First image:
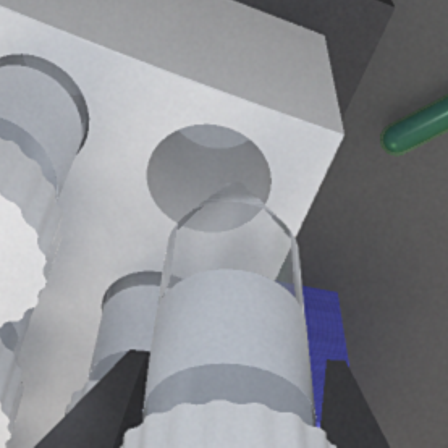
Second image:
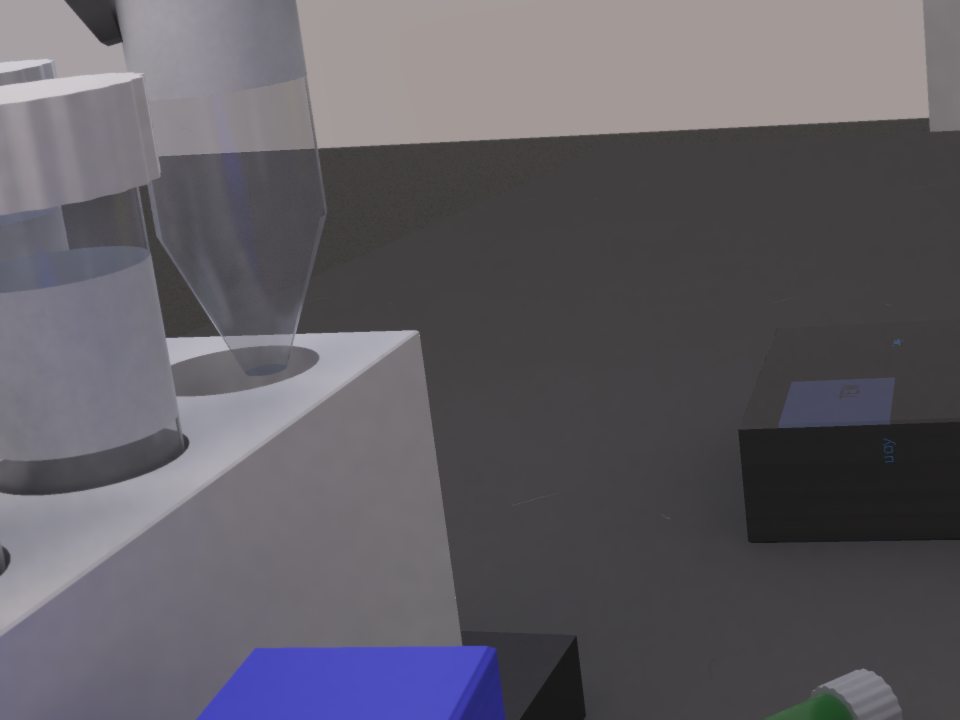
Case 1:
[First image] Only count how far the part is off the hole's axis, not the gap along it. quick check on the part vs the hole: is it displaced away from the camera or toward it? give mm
away from the camera, 2.4 mm

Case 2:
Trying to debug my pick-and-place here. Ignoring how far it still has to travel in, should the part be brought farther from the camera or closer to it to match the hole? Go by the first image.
Closer

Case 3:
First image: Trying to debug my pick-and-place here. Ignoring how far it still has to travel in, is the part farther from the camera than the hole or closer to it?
Farther

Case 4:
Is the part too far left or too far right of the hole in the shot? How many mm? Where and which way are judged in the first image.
Right, 5.3 mm

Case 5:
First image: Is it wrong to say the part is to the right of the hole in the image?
No

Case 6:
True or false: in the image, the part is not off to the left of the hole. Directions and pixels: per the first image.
True
